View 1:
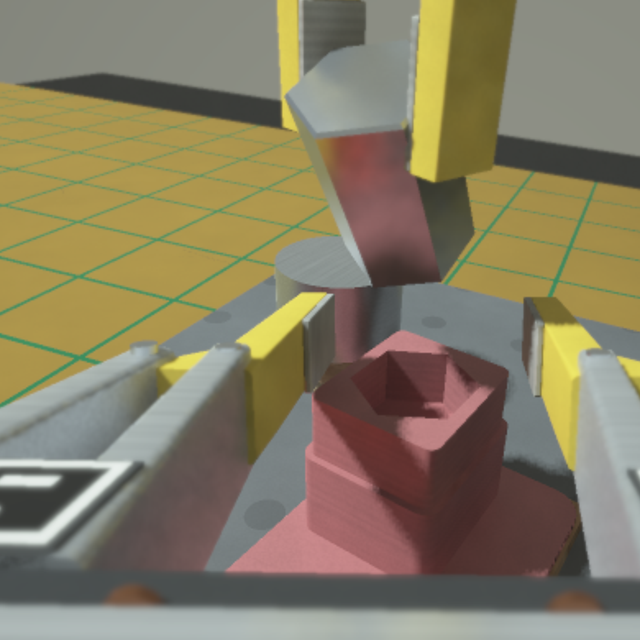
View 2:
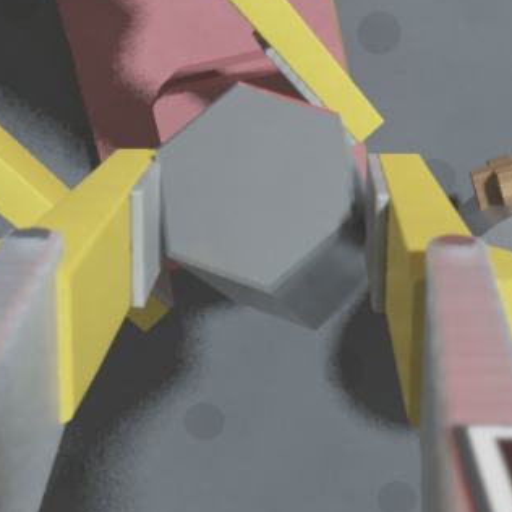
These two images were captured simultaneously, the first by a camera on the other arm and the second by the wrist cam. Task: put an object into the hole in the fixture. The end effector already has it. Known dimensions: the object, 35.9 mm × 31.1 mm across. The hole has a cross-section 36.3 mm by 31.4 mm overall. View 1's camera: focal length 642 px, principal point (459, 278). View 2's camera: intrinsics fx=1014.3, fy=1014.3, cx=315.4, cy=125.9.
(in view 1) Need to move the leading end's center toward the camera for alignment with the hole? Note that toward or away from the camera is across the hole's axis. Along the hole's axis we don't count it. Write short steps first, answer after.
View 1: leading end at (410, 241), hole at (415, 382)
View 2: leading end at (301, 245), hole at (252, 171)
Let g be the gap along the axis, d the offset away from view 1's camera, and s the offset to the right in view 1
s ≈ -4.0 mm
In view 1 it looks 37.8 mm out along the axis: 0.82 g + 0.57 d + 0.01 s = 37.8
In view 2 it looks 13.9 mm across the axis (right is positive): 0.85 d - 0.52 s = 13.9
Solving: g = 36.5 mm, d = 13.9 mm
Answer: yes

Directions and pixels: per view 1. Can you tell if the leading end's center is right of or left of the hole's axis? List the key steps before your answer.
Leading end at (410, 241), hole at (415, 382)
Gap along the axis ≈ 36.4 mm
Pushed straight in, it lands at (403, 354)
Its miss has a component of 13.9 px left
Scale that way ≈ 3.47 px/mm
Offset = 13.9 / 3.47 = 4.0 mm
Answer: left

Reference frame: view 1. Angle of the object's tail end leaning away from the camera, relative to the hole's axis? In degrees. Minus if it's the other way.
-27

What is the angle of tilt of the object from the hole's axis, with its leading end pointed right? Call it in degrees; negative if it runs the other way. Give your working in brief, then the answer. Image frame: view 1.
Leading end at (410, 241)
50 mm back along its center line: (365, 88)
If it were straight, that would be at (422, 49)
The difference has a component of 49.4 px left
At about 4.43 px/mm, that's 49.4 / 4.43 = 11.2 mm
Its tail end leans asin(11.2 / 50) = 13° that way, so its leading end points right
Answer: +13

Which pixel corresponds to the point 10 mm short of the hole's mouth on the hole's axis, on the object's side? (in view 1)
(417, 351)

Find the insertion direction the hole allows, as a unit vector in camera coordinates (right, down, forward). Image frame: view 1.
[-0.09, 0.90, 0.43]

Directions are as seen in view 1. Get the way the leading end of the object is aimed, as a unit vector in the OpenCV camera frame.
[0.13, 0.61, 0.78]

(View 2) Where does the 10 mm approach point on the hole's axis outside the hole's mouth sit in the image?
(249, 181)

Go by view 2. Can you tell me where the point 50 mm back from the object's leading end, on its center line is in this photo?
(254, 184)

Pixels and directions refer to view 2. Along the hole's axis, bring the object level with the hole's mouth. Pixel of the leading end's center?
(303, 200)

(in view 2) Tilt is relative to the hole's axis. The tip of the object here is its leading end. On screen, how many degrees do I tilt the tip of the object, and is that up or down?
28°, up

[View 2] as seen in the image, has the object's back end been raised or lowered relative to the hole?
it's been raised.
